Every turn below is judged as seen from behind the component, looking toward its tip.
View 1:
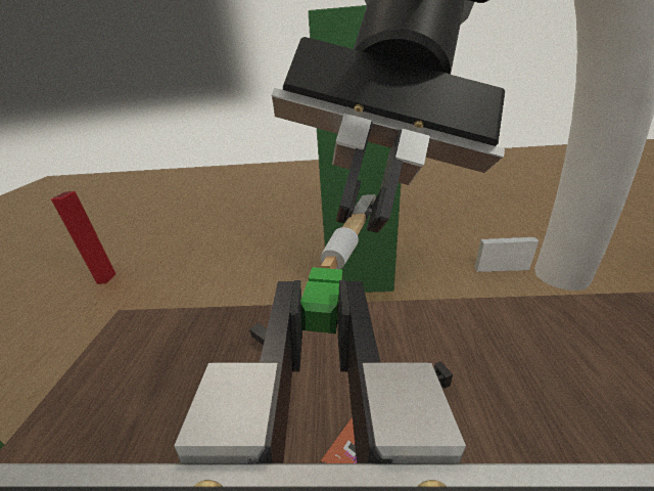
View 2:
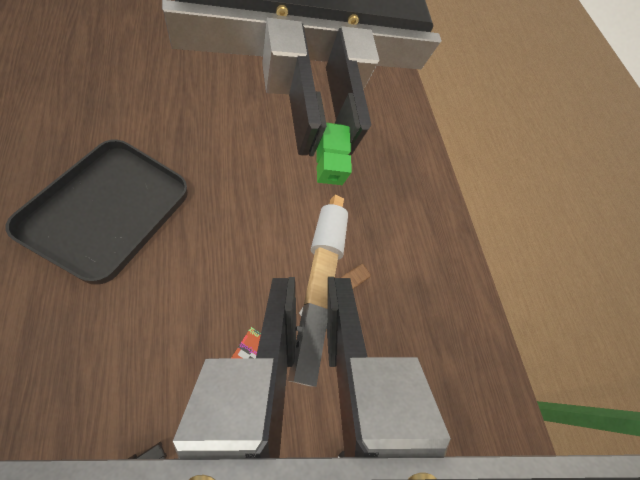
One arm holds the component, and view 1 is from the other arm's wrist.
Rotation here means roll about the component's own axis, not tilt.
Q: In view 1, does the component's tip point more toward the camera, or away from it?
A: toward

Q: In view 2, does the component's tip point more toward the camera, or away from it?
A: away

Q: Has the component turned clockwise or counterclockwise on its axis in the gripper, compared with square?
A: clockwise

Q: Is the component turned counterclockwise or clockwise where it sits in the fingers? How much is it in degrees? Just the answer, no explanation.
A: 26.4° clockwise
